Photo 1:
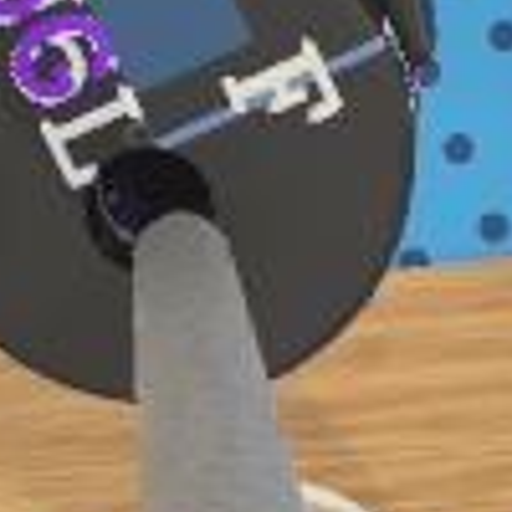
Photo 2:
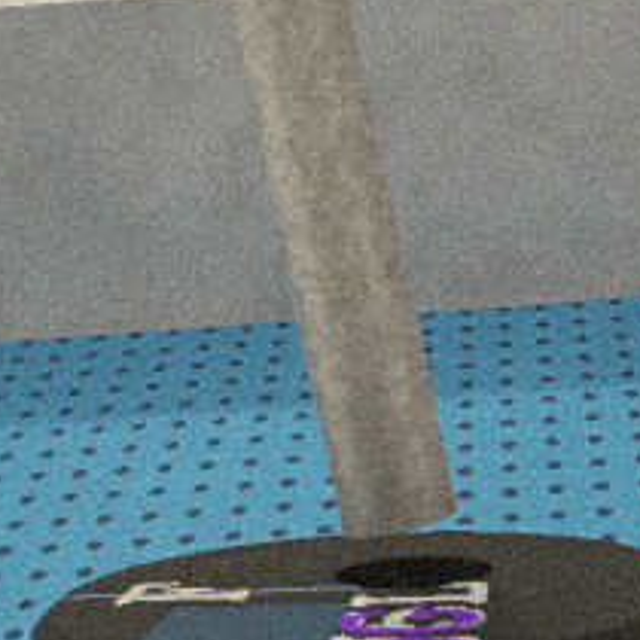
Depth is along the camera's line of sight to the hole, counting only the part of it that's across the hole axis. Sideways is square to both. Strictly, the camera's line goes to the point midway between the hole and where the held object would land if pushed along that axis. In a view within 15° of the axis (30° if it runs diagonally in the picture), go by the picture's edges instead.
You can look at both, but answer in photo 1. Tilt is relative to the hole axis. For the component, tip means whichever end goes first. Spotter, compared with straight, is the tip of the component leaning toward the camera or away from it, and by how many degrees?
Away from the camera, 8.8°

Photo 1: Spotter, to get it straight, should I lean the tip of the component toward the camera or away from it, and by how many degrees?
Toward the camera, 8.8°

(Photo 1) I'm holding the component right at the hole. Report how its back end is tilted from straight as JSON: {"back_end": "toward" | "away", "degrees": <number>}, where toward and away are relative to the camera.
{"back_end": "toward", "degrees": 8.8}

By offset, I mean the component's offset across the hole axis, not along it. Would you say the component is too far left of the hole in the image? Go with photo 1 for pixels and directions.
No

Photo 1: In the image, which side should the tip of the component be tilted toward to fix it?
Right

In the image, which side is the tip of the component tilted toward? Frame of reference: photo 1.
Left

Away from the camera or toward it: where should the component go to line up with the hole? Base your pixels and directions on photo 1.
Toward it

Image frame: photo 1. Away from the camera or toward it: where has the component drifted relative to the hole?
Away from it
